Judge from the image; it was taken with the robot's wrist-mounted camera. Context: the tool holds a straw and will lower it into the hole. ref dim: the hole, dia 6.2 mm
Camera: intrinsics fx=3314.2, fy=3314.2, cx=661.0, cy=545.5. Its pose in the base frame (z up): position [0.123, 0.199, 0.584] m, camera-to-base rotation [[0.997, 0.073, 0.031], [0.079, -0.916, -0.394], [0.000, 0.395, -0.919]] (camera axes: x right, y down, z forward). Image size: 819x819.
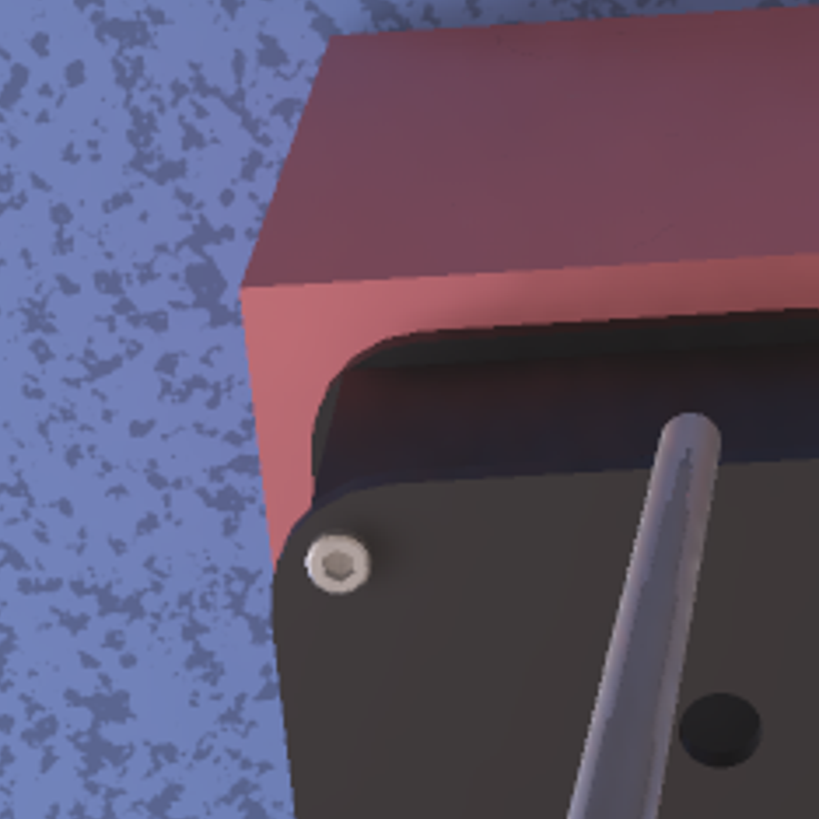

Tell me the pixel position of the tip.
(690, 442)
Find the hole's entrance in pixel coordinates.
(720, 730)
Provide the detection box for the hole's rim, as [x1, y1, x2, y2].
[678, 693, 762, 768]
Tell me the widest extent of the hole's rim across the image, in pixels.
84 px
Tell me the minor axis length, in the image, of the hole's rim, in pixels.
74 px
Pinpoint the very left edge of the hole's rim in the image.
(678, 732)
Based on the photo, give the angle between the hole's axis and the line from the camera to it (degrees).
26°
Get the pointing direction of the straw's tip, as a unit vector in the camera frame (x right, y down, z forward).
[0.06, -0.27, 0.96]
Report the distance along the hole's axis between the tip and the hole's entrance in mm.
2.7 mm
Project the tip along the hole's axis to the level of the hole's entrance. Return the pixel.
(690, 428)
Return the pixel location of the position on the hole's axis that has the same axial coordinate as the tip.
(721, 747)
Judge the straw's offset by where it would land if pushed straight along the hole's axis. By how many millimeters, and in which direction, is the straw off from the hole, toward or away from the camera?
23.9 mm toward the camera
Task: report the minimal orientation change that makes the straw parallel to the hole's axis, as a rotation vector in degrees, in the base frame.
[7, 4, 0]
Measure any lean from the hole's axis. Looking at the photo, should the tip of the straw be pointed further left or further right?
It should be pointed further left.
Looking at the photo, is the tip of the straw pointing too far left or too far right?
It's pointing too far right.
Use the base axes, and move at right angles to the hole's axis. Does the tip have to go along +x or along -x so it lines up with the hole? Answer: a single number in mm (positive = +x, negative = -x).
4.2
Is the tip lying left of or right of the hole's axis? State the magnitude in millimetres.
Left, 1.5 mm
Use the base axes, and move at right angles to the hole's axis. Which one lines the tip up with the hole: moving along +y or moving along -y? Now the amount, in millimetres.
-y, 23.6 mm
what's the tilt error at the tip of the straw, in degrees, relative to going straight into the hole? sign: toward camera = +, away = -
-8°
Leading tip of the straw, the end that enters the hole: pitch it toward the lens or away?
Toward the lens
